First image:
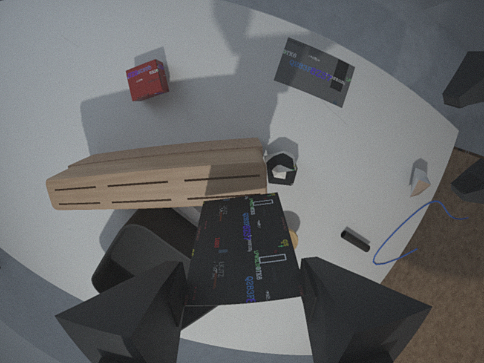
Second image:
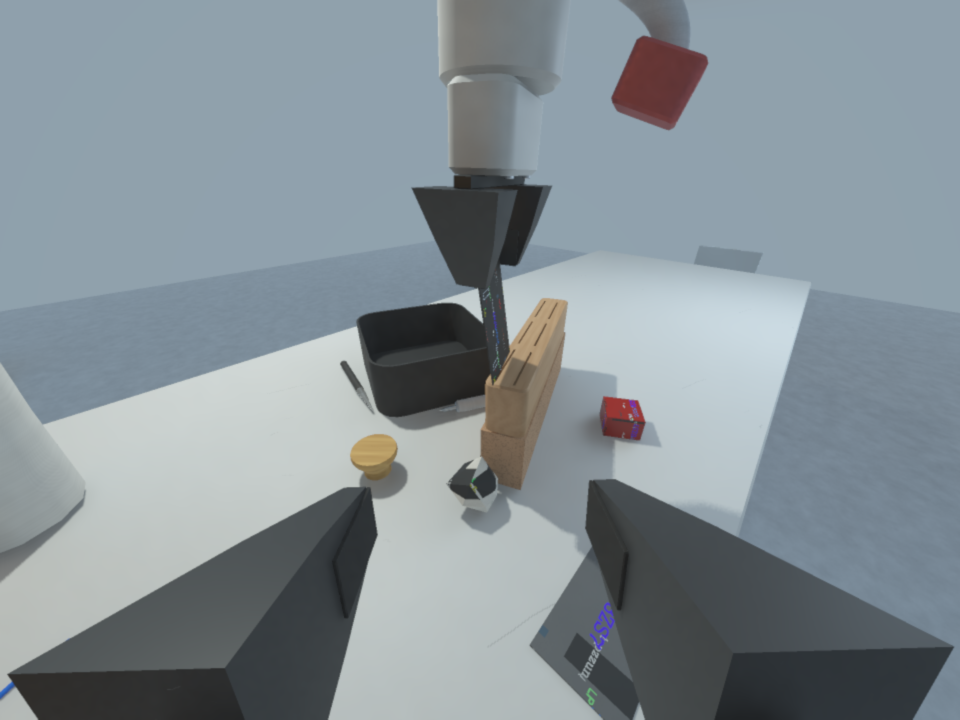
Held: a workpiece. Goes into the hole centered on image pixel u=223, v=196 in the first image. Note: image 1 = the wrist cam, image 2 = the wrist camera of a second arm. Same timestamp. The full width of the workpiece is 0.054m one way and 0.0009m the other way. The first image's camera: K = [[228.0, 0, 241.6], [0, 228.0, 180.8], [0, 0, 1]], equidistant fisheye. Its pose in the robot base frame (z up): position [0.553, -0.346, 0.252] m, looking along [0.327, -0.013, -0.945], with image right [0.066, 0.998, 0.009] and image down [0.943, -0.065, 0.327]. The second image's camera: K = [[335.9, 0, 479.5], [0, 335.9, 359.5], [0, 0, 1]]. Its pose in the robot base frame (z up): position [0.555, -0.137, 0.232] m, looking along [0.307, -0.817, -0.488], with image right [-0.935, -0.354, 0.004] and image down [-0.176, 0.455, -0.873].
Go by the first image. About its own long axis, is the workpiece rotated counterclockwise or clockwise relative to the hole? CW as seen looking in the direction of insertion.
counterclockwise
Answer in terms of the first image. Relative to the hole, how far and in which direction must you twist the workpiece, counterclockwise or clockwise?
Twist it 4° clockwise.
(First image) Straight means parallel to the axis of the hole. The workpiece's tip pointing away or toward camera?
toward
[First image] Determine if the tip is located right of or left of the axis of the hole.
right
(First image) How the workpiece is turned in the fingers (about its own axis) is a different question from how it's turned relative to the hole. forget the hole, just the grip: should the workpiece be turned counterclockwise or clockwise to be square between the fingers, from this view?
clockwise
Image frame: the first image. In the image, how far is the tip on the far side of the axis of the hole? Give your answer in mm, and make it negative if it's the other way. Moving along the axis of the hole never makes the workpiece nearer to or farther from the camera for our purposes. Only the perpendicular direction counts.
-2.7
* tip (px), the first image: [240, 197]
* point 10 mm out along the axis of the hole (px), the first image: [222, 202]
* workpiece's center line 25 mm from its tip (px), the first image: [240, 218]
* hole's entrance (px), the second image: [505, 364]
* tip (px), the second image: [501, 367]
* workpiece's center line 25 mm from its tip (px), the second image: [498, 337]
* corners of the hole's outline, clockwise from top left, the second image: [513, 349], [515, 349], [496, 381], [493, 380]
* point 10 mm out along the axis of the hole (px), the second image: [506, 353]
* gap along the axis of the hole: 4.3 mm
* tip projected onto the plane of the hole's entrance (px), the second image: [501, 371]
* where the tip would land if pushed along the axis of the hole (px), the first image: [240, 194]
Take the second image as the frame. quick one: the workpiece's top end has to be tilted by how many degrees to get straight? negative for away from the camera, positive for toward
+2°
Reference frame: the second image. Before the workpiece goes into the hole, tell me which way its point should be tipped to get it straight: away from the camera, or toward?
Away
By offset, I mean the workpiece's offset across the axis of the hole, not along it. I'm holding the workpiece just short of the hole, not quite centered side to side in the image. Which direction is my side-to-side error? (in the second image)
Leftward.
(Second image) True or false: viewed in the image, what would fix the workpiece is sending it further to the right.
True
